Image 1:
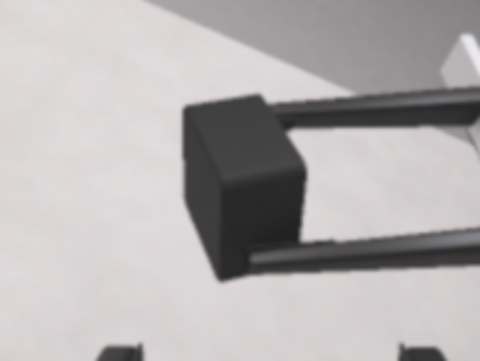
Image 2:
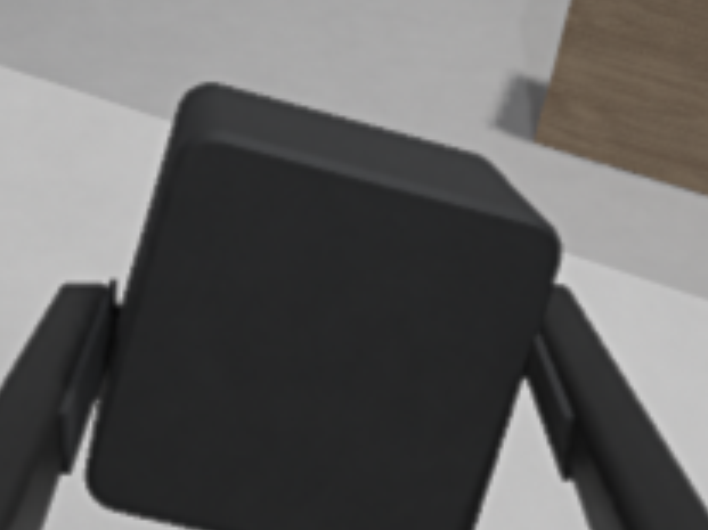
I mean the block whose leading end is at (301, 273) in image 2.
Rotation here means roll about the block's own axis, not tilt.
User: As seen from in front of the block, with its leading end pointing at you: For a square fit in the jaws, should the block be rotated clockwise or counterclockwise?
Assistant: clockwise
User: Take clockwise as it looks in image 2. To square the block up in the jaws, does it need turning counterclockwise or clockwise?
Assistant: counterclockwise
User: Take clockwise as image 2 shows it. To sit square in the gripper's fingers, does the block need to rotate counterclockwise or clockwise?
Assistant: counterclockwise
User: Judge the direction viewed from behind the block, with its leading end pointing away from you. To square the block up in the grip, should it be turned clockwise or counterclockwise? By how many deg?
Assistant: 17 deg counterclockwise
